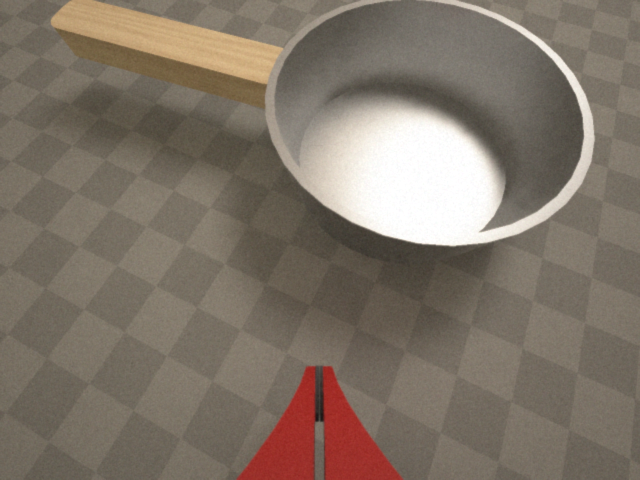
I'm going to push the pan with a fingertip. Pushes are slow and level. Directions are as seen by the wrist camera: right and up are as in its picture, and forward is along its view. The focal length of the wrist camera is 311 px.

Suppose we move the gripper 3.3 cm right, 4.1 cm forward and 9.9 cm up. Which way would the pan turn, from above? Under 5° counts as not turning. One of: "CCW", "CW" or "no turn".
no turn
